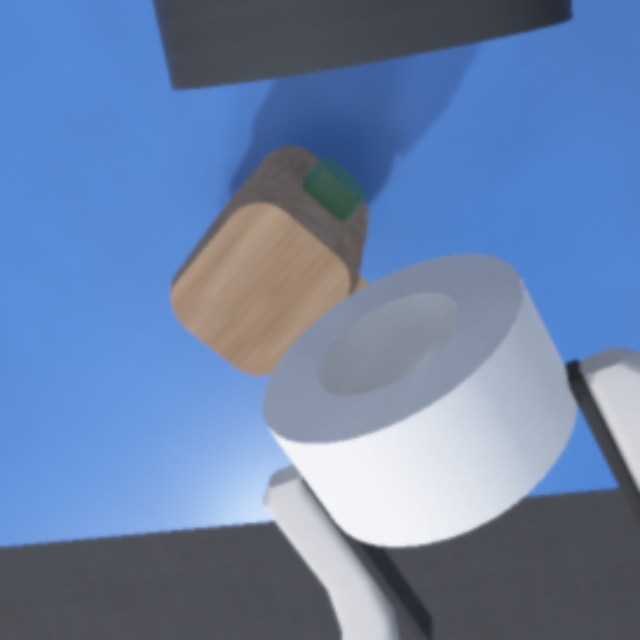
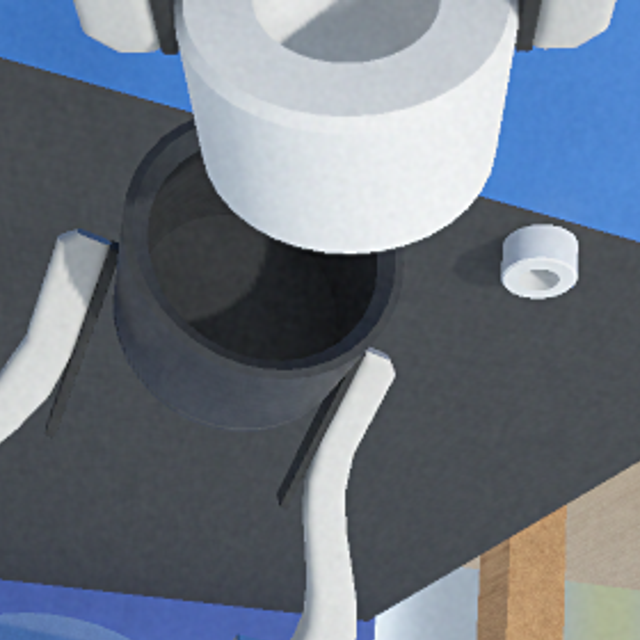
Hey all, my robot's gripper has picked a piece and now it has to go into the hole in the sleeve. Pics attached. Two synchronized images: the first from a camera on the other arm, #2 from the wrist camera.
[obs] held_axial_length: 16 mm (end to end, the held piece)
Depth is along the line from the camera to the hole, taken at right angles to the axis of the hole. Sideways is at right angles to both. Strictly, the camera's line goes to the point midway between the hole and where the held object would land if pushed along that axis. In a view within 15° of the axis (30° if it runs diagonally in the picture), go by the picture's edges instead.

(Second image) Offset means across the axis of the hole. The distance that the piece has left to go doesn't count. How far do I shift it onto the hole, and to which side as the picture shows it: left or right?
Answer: 3 mm to the left
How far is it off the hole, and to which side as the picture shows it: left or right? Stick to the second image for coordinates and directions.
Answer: 3 mm to the right
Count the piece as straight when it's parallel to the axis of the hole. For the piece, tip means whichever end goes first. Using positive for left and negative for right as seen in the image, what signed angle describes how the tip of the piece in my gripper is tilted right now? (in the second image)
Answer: -21°
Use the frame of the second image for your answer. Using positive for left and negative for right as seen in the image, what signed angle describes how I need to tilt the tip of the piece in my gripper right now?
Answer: 21°
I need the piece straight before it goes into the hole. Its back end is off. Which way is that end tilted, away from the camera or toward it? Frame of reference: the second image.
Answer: Away from the camera.
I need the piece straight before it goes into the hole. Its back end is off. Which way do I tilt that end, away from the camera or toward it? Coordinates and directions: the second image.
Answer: Toward the camera.
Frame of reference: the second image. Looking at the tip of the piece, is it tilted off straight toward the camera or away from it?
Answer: Toward
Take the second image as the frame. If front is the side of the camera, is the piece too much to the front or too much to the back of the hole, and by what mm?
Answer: Too much to the front, 1 mm.
